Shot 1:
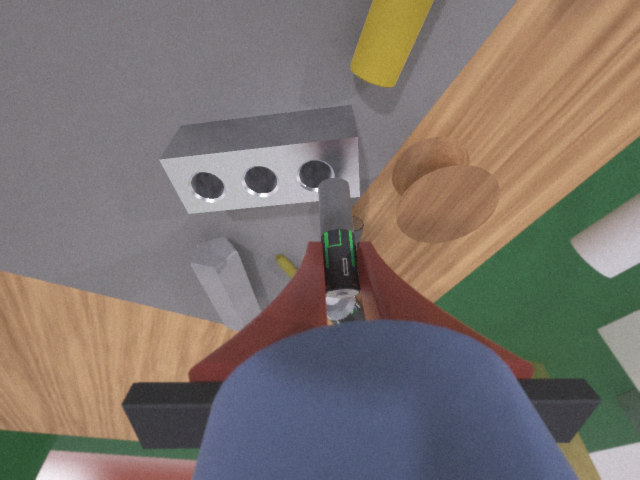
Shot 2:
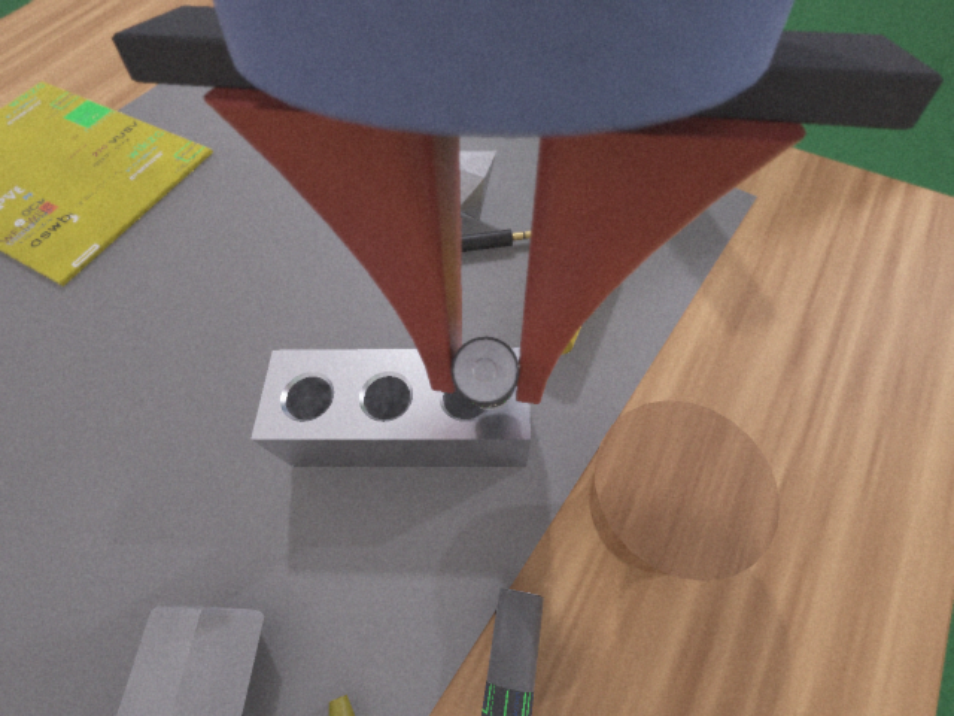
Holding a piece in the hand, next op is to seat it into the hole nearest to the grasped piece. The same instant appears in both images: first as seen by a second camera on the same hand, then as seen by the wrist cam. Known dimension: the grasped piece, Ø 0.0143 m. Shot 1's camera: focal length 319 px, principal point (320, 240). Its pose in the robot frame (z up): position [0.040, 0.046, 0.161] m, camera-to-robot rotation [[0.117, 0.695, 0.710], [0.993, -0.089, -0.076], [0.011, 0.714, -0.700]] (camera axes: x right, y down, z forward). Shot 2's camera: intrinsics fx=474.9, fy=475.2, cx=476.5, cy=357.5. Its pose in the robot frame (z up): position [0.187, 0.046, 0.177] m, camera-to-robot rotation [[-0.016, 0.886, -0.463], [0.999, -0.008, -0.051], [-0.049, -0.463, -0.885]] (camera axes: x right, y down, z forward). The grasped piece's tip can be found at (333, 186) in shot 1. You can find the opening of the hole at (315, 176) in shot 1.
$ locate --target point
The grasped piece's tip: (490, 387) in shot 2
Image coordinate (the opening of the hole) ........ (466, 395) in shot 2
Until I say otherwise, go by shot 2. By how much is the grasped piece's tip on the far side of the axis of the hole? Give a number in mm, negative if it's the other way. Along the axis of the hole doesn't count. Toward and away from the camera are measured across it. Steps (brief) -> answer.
Shot 2: leading end at (490, 387), hole at (466, 395)
Shot 1: leading end at (333, 186), hole at (315, 176)
Let g be the gap along the axis, d the offset away from shot 2's camera, and s the offset to the right in shot 2
s ≈ 8.0 mm
In shot 2 it looks 1.2 mm out along the axis: 0.4 g + 0.92 d - 0.06 s = 1.2
In shot 1 it looks 4.5 mm out along the axis: 0.56 g - 0.8 d - 0.2 s = 4.5
Solving: g = 8.3 mm, d = -1.8 mm
Final answer: -1.8
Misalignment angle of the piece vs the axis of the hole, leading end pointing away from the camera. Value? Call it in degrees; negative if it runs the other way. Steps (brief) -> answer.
Leading end at (490, 387)
50 mm back along its center line: (485, 370)
If it were straight, that would be at (484, 293)
The difference has a component of 69.0 px closer to the camera
At about 4.05 px/mm, that's 69.0 / 4.05 = 17.0 mm
Its rear end leans asin(17.0 / 50) = 20° that way, so its leading end points farther from the camera
Final answer: 20
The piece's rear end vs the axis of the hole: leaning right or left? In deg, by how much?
2 degrees left
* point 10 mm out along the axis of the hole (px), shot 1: (315, 189)
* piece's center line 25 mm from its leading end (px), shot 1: (337, 235)
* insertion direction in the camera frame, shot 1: [-0.01, -0.71, 0.70]
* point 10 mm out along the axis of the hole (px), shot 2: (463, 382)
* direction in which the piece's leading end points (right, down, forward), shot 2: [0.05, 0.13, 0.99]
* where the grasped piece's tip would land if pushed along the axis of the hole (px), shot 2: (491, 397)
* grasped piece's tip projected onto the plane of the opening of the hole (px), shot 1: (332, 175)
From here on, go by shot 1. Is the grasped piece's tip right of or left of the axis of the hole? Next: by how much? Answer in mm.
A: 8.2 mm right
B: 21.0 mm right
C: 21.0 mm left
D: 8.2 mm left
A
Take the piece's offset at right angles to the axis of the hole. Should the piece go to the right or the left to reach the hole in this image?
The left
